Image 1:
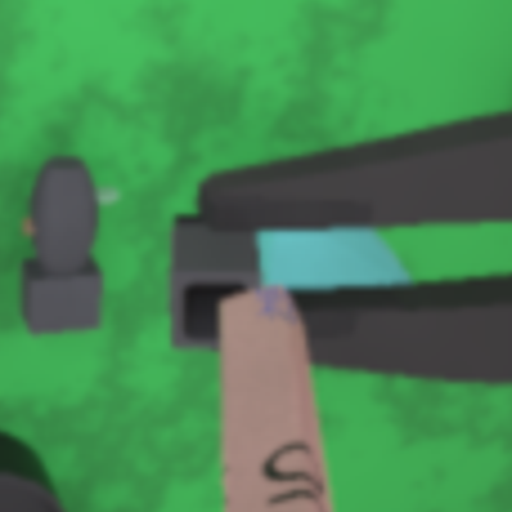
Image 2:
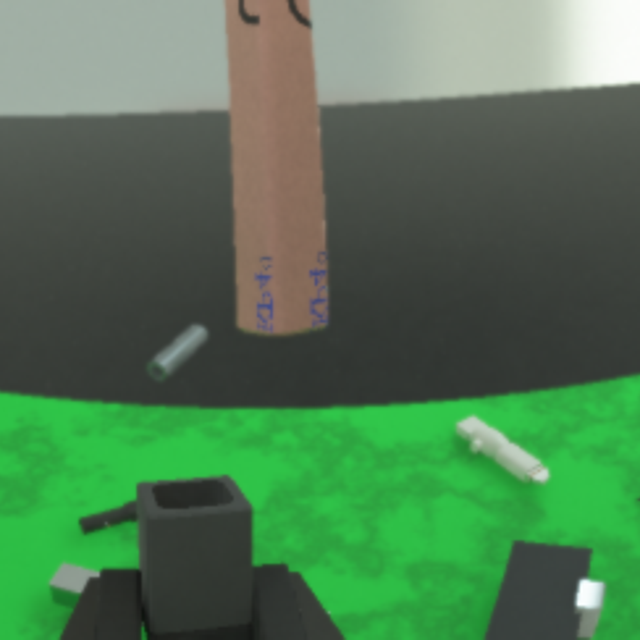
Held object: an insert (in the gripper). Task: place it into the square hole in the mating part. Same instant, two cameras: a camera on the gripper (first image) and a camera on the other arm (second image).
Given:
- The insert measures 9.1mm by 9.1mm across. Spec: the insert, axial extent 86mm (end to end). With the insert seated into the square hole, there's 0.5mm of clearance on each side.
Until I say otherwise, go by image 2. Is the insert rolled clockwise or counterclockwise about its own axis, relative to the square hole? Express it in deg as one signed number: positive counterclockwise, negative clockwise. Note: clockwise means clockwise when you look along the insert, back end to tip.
20

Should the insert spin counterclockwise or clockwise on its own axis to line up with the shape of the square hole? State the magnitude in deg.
20 degrees clockwise

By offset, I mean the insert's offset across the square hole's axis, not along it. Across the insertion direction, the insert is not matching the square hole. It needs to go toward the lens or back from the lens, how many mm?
Back from the lens, 3 mm.

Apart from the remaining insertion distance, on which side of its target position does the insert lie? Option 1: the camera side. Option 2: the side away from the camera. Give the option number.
1
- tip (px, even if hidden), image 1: [261, 318]
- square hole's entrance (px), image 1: [215, 312]
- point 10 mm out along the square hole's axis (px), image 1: [216, 343]
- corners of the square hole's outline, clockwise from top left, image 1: [181, 283], [250, 282], [250, 339], [182, 340]
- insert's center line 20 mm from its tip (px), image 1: [268, 395]
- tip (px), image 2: [282, 329]
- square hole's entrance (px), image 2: [191, 494]
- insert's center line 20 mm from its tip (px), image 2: [277, 174]
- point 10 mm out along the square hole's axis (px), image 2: [190, 427]
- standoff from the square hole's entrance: 0.024 m
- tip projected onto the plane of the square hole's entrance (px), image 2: [285, 499]
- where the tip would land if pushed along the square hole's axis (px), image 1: [254, 245]
